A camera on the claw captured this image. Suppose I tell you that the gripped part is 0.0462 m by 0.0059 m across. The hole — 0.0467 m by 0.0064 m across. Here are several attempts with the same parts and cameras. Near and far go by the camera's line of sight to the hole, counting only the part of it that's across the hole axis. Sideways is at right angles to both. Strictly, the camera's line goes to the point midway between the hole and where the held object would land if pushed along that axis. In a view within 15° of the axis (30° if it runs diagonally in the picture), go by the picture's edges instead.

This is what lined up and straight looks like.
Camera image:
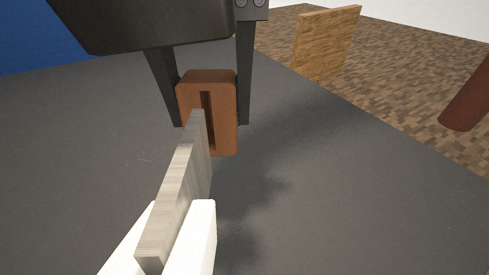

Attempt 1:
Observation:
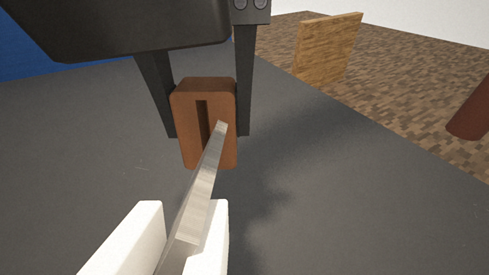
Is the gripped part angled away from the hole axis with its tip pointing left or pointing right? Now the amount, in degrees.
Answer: 4 degrees right
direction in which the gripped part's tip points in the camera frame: [0.02, -0.46, 0.89]

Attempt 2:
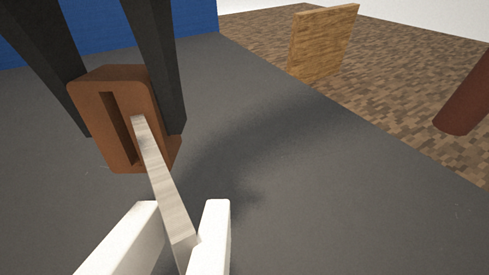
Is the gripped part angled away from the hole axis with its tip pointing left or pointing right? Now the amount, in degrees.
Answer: 23 degrees left
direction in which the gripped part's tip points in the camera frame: [-0.54, -0.49, 0.69]

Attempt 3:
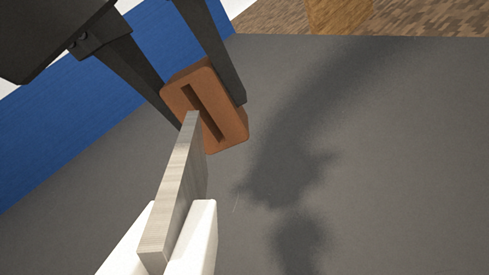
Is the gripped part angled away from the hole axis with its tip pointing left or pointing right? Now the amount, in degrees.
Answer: 2 degrees left
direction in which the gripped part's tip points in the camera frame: [-0.07, -0.56, 0.83]

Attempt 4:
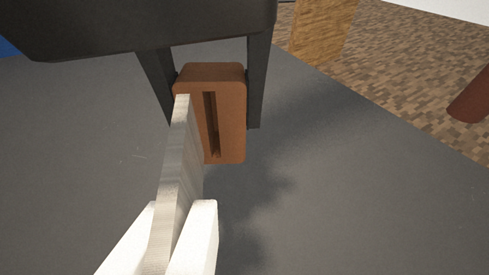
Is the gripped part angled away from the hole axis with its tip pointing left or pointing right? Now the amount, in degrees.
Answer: 6 degrees left
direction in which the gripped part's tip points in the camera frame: [-0.10, -0.77, 0.63]

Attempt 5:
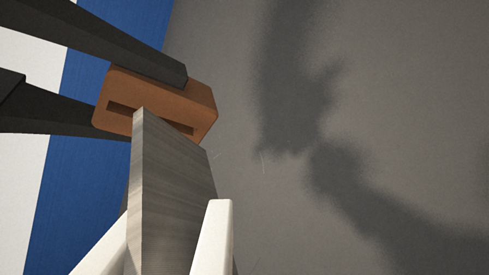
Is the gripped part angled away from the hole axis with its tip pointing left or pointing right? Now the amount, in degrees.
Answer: 4 degrees left
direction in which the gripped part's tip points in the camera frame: [-0.32, -0.70, 0.64]
